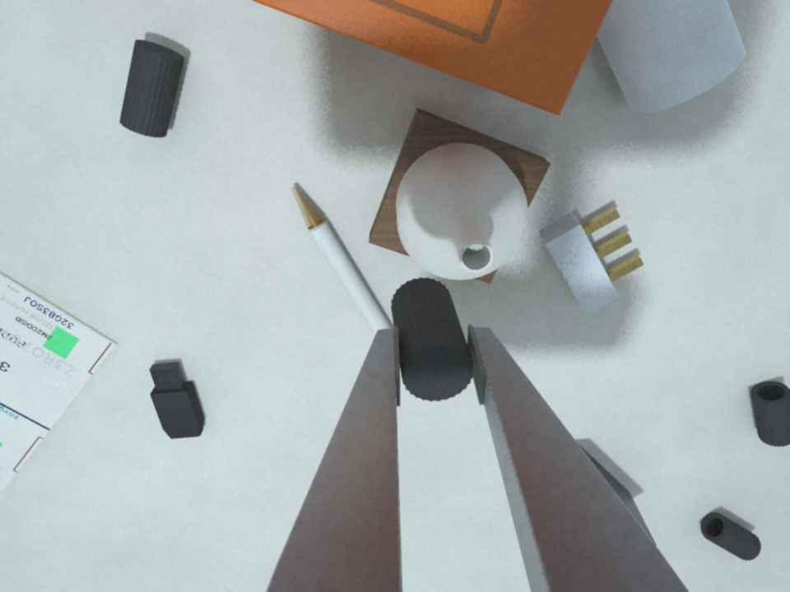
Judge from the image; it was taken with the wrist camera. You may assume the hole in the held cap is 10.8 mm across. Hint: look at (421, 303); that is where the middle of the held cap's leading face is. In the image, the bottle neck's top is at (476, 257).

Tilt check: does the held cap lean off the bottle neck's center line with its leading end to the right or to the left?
left
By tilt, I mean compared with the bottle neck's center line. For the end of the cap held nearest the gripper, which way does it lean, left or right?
right
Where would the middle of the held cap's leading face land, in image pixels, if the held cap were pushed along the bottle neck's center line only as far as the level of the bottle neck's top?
(415, 260)
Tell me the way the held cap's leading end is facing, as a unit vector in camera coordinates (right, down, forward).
[-0.09, -0.52, 0.85]
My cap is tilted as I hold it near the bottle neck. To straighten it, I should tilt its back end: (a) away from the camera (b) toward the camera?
b
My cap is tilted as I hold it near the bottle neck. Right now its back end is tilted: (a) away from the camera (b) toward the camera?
a
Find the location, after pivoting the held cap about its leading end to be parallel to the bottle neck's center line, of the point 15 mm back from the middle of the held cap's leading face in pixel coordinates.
(425, 335)
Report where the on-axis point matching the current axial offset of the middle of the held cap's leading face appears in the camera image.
(492, 300)
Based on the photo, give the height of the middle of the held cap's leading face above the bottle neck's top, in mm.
27 mm
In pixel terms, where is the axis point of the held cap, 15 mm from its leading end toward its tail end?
(429, 339)
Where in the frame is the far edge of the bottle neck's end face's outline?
(479, 272)
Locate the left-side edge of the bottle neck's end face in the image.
(459, 261)
